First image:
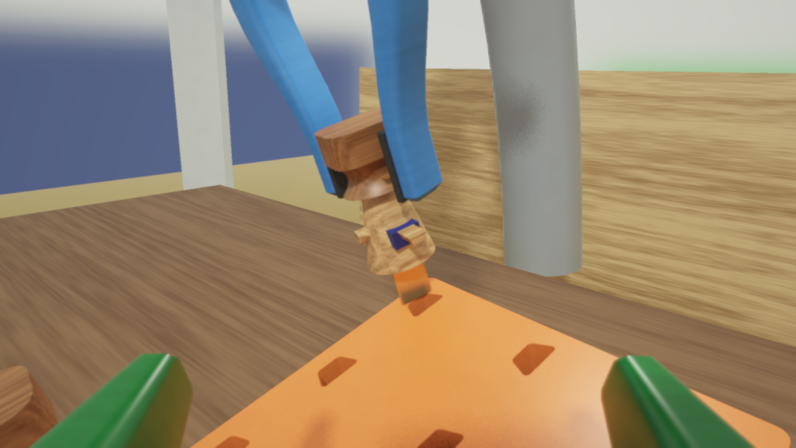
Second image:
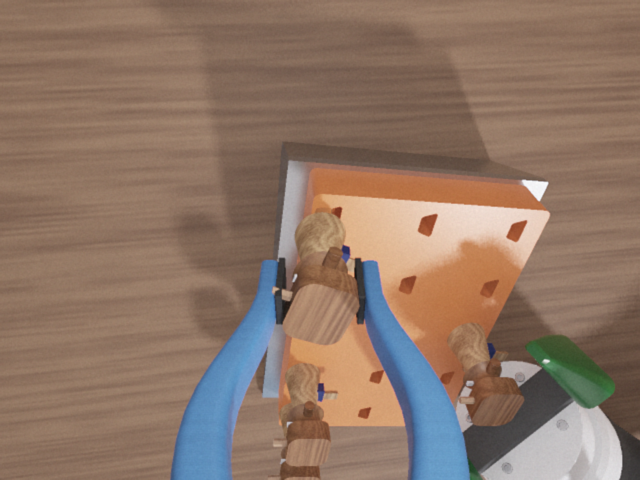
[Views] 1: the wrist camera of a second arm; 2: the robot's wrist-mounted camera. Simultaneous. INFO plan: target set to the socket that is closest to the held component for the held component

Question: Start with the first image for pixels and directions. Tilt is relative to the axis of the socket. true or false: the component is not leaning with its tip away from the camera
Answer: true

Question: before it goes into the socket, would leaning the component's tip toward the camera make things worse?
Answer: yes

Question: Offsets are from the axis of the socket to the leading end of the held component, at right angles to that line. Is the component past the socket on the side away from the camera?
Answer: Yes

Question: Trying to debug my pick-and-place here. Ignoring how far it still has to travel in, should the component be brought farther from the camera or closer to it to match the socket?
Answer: Closer

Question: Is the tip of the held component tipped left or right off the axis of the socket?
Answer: Right

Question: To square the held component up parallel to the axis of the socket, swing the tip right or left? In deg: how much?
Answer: 2° left

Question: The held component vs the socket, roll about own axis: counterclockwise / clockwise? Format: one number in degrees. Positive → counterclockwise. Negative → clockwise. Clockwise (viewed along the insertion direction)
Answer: -13

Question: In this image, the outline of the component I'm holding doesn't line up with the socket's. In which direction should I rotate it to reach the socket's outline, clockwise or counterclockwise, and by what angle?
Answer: Counterclockwise, 13°.
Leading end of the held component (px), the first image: (413, 294)
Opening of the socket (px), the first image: (422, 303)
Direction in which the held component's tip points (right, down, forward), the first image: [0.27, 0.88, 0.38]
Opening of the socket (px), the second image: (332, 218)
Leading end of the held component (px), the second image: (320, 216)
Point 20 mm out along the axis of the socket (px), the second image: (337, 246)
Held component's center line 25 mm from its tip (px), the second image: (320, 251)
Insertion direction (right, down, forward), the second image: [-0.09, -0.60, 0.79]
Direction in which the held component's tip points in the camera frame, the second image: [0.00, -0.58, 0.82]
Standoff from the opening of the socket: 0 mm
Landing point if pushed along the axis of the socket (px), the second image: (320, 215)
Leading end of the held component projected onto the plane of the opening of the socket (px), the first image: (414, 295)
